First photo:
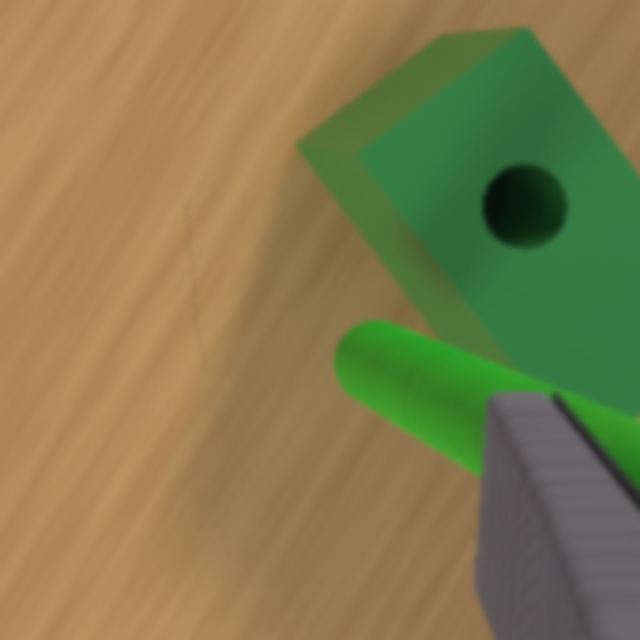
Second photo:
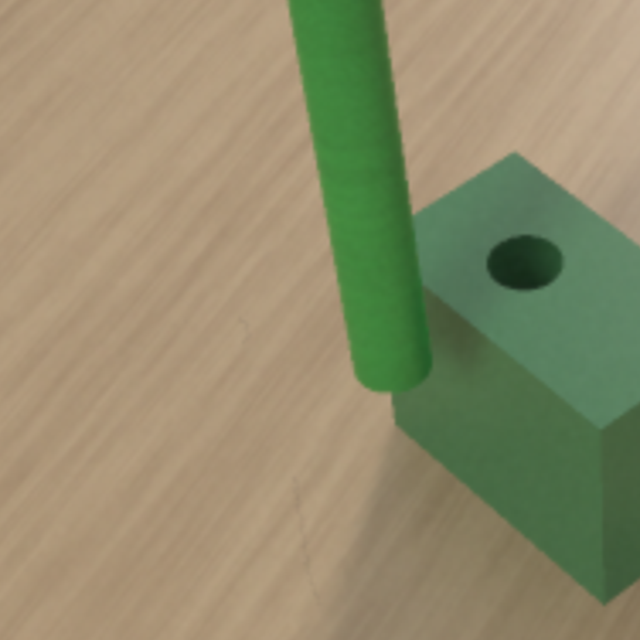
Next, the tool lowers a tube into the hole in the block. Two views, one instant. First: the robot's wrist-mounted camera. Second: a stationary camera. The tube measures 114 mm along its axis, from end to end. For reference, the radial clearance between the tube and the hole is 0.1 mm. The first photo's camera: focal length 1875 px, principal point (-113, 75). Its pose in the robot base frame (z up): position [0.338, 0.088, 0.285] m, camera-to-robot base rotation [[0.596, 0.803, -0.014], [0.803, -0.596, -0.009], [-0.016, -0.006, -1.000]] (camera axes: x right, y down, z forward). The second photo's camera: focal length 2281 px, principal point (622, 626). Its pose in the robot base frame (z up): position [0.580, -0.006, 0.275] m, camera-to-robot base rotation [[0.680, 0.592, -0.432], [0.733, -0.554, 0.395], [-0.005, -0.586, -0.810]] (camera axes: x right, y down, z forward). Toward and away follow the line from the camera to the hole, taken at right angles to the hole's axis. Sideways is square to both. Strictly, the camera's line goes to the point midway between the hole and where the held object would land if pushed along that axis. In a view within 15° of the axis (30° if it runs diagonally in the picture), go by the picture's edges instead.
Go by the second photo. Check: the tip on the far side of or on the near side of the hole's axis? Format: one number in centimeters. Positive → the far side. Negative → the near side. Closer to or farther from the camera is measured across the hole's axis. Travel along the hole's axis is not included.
-1.99
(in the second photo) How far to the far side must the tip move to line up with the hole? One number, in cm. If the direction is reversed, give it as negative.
1.99
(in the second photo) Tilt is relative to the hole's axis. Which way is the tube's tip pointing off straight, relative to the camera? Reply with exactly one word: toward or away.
toward
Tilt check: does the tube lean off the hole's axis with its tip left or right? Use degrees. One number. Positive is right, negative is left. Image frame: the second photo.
1
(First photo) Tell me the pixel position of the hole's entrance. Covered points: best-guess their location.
(524, 206)
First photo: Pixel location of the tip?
(376, 362)
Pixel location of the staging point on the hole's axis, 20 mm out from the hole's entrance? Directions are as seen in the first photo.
(579, 217)
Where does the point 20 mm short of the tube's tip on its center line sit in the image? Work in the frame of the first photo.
(414, 381)
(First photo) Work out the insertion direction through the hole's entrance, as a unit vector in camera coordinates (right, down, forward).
[0.02, 0.01, 1.00]
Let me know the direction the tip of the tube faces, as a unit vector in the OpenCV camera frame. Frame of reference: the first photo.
[0.04, 0.04, 1.00]
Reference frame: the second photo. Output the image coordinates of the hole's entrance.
(525, 262)
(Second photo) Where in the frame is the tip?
(393, 364)
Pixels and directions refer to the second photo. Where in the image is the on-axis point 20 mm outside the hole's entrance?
(519, 158)
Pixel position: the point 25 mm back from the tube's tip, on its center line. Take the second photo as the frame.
(371, 228)
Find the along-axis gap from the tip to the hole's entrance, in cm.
0.25 cm
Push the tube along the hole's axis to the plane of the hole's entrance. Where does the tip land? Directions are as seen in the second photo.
(394, 377)
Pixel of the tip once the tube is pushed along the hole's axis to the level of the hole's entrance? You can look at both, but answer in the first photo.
(371, 359)
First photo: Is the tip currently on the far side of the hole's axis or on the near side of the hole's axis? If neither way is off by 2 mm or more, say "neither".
near side
